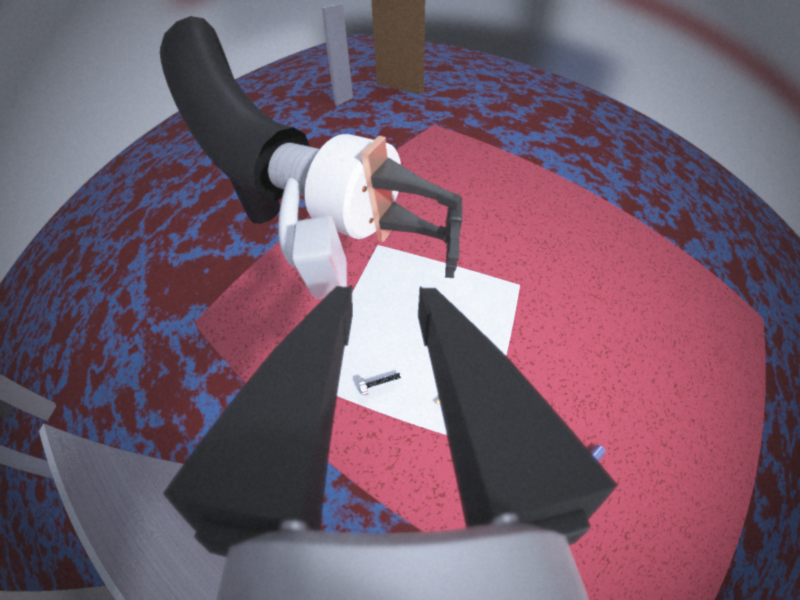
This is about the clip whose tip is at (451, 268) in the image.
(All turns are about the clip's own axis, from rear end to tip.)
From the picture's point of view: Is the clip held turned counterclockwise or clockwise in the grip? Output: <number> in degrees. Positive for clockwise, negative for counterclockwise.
4
